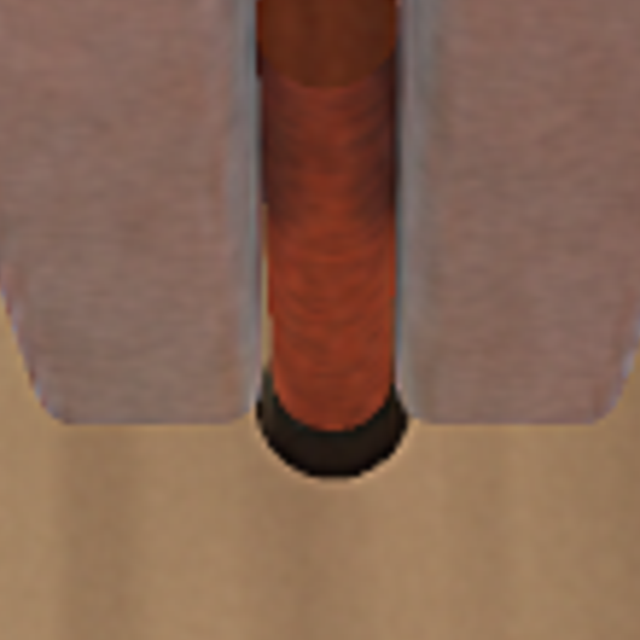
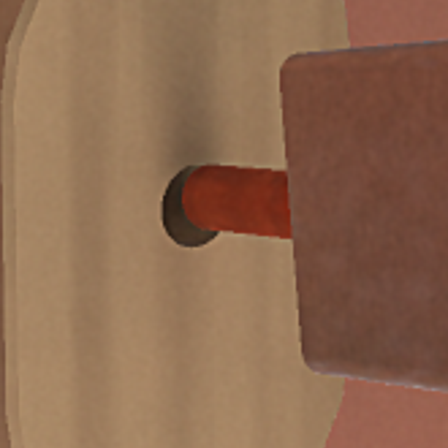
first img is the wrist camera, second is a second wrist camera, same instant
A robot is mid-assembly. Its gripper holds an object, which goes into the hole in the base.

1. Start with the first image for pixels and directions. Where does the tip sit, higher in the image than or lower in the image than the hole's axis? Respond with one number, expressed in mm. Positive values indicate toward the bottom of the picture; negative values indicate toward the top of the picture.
-1
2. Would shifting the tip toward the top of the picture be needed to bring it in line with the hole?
No
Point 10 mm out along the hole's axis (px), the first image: (333, 337)
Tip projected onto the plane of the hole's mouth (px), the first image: (332, 380)
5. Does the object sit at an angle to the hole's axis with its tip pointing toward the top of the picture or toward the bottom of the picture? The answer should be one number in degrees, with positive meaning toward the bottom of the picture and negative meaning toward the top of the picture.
5.6
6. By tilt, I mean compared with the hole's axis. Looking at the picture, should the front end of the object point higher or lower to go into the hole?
higher
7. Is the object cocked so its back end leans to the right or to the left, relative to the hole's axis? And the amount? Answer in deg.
Left, 0.3°
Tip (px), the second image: (209, 196)
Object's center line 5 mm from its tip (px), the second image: (261, 202)
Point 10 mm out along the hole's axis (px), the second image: (303, 232)
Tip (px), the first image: (332, 372)
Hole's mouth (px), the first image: (333, 402)
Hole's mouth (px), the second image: (195, 205)
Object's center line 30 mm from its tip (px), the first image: (327, 47)
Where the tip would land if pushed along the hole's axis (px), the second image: (195, 193)
